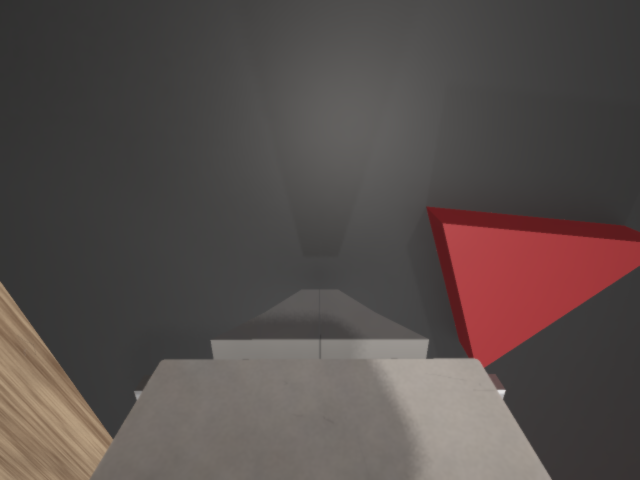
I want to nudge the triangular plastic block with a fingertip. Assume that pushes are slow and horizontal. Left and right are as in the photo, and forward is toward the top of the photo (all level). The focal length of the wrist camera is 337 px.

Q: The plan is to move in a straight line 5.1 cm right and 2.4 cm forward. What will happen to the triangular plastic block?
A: It slides, and turns clockwise by about 25° (seen from above).

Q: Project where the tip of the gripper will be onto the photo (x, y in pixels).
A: (465, 244)

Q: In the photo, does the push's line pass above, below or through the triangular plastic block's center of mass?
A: Above it

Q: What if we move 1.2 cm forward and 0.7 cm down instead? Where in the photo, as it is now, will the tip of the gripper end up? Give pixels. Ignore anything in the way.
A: (319, 264)
